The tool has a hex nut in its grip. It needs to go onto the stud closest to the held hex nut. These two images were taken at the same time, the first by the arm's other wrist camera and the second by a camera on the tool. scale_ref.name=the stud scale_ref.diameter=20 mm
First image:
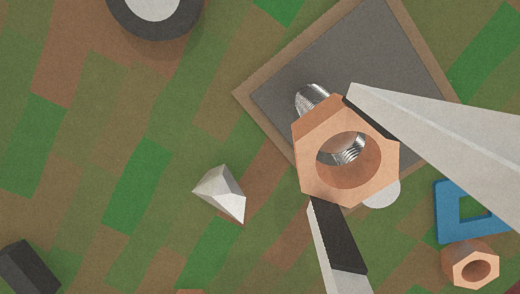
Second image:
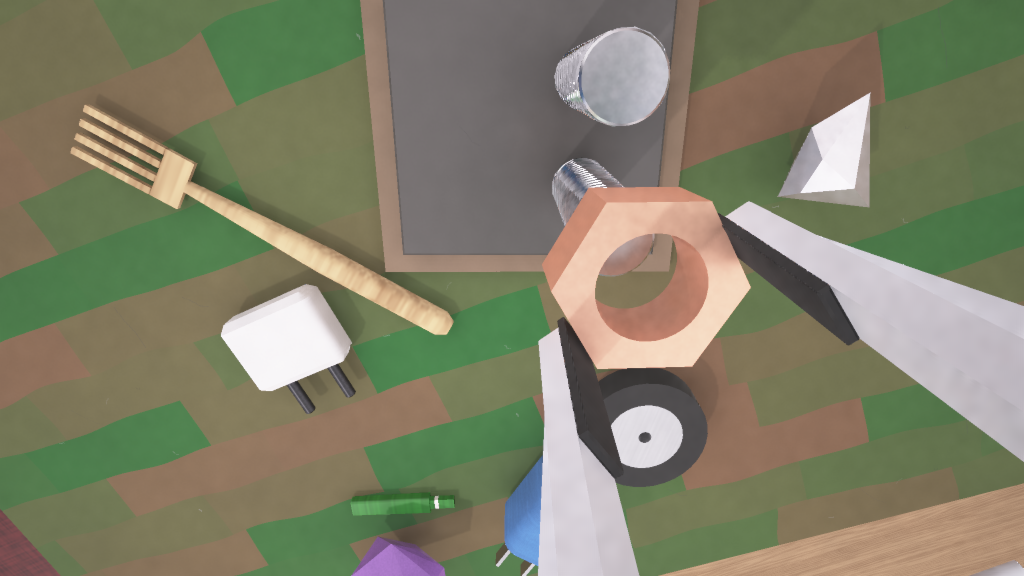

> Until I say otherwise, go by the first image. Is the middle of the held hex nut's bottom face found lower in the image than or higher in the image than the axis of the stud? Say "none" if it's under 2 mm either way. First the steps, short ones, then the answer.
Leading end at (336, 140), stud at (335, 132)
Gap along the axis ≈ 11.8 mm
Pushed straight on, it lands at (330, 131)
Its miss has a component of 1.7 px toward the top of the picture
Scale that way ≈ 2.35 px/mm
Offset = 1.7 / 2.35 = 0.7 mm
Answer: none
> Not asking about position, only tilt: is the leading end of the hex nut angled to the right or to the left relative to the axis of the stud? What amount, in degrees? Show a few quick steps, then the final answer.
Leading end at (336, 140)
10 mm back along its center line: (343, 152)
If it were straight, that would be at (343, 150)
The difference has a component of 0.4 px to the left
At about 2.93 px/mm, that's 0.4 / 2.93 = 0.1 mm
Its rear end leans asin(0.1 / 10) = 1° that way, so its leading end points to the right
Answer: Right, 1 degree
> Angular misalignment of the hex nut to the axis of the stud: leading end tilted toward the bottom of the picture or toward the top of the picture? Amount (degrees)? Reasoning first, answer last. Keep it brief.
Leading end at (336, 140)
10 mm back along its center line: (343, 152)
If it were straight, that would be at (343, 150)
The difference has a component of 1.7 px toward the bottom of the picture
At about 2.74 px/mm, that's 1.7 / 2.74 = 0.6 mm
Its rear end leans asin(0.6 / 10) = 3° that way, so its leading end points toward the top of the picture
Answer: Up, 3 degrees
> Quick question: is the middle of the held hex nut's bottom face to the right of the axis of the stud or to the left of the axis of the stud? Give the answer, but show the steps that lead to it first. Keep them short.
Leading end at (336, 140), stud at (335, 132)
Gap along the axis ≈ 11.8 mm
Pushed straight on, it lands at (330, 131)
Its miss has a component of 5.2 px to the left
Scale that way ≈ 2.45 px/mm
Offset = 5.2 / 2.45 = 2.1 mm
Answer: Left
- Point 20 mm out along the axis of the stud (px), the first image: (348, 150)
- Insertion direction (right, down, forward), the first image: [0.00, -0.37, 0.93]
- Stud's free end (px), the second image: (613, 238)
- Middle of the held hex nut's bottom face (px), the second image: (628, 262)
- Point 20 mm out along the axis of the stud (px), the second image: (631, 267)
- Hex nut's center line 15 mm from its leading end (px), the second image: (648, 285)
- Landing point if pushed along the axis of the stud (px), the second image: (618, 246)
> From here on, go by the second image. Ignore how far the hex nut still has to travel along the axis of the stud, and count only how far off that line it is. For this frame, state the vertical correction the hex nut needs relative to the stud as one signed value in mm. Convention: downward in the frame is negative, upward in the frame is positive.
+1.9 mm
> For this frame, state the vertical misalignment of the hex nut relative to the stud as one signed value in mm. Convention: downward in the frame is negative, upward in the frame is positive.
-1.9 mm
